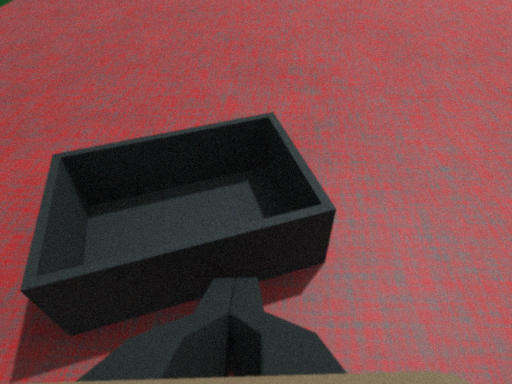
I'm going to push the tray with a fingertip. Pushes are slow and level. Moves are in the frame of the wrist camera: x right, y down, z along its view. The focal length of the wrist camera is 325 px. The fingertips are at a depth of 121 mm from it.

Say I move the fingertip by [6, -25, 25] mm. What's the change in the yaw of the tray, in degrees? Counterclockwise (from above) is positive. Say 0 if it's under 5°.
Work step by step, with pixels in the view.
The push goes from [236, 301] to [254, 227].
In the view, it goes mostly up.
The center of mass is at [188, 214]. Projected to the push's height, it's at [187, 210].
The push's line passes right of the center of mass.
Pushing up, right of the center of mass, turns it counterclockwise.
Answer: 21

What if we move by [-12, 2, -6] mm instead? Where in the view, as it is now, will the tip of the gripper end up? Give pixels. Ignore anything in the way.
[202, 312]

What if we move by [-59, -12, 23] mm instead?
[105, 257]
